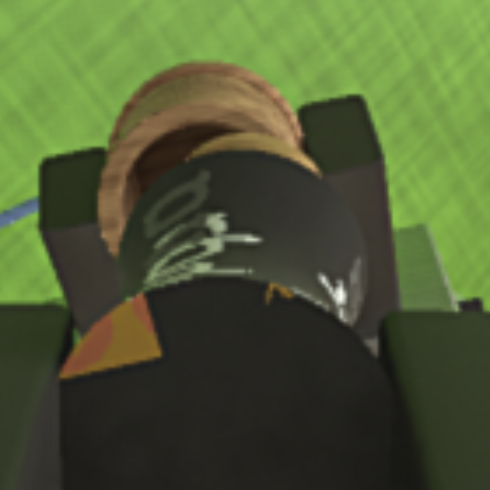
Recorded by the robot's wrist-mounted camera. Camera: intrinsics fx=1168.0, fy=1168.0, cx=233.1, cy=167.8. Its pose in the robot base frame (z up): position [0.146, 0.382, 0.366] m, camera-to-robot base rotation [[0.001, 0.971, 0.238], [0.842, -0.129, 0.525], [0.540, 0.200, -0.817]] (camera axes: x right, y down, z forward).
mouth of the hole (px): (202, 205)
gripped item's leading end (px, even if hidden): (248, 210)
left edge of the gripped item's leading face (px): (170, 207)
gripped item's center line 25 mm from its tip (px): (242, 265)
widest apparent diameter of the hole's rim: 162 px
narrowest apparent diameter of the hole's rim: 155 px
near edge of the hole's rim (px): (204, 126)
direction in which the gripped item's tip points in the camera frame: [0.04, -0.26, 0.96]
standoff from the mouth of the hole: 5.8 mm
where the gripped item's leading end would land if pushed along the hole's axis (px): (247, 200)
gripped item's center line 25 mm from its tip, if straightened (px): (250, 261)
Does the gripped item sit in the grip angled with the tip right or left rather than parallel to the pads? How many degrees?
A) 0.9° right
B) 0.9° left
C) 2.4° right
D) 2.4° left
C
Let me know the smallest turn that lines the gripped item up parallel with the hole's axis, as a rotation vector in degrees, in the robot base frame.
[-2, -1, -1]
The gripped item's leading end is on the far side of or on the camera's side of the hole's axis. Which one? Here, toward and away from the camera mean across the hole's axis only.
camera's side
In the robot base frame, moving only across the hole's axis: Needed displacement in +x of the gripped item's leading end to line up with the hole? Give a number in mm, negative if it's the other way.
0.8
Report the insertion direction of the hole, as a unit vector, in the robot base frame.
[0.00, 0.54, -0.84]
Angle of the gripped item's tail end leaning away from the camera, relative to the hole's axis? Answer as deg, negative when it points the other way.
1.5
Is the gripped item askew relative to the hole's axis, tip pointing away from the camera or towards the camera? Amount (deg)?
1.5° towards
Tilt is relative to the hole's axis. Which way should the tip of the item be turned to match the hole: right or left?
Left
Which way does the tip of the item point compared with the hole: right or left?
Right
